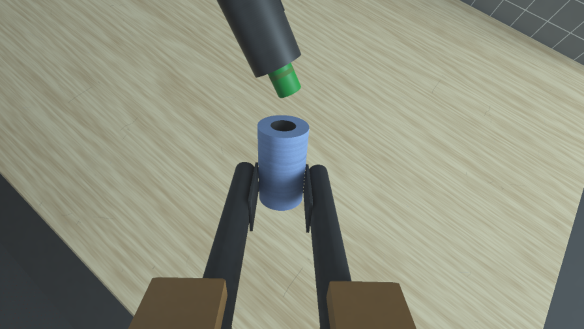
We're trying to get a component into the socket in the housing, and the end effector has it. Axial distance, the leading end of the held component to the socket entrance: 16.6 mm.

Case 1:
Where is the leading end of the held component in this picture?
[290, 92]

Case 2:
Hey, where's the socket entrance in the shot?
[283, 125]

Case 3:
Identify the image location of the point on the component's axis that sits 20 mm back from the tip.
[270, 49]

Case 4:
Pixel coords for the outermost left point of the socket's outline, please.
[270, 125]

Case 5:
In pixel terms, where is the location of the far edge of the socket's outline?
[283, 120]

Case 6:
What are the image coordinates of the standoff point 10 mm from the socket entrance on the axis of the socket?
[284, 106]

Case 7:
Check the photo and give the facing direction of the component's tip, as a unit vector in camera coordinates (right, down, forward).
[0.41, 0.79, 0.46]

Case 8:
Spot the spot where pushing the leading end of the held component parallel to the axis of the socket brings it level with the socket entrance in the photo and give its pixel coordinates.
[288, 125]

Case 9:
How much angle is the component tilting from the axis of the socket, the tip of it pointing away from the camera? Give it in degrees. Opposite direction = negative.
-4

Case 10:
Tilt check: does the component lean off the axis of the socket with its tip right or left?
Right

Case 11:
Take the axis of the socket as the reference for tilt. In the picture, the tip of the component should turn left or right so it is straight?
left

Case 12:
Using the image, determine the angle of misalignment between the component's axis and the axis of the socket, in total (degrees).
28
